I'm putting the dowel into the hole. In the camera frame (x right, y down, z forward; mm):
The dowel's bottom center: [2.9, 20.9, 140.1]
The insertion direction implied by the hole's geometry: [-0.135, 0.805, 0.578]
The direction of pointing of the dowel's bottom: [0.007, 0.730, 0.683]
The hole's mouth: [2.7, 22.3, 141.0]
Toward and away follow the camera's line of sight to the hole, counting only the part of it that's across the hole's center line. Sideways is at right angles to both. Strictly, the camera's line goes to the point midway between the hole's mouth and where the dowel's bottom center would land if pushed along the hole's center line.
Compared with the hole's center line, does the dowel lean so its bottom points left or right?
Right
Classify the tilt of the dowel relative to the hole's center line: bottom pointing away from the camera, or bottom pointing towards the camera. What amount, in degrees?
Away, 9°
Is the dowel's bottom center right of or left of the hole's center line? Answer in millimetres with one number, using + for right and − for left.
0.0
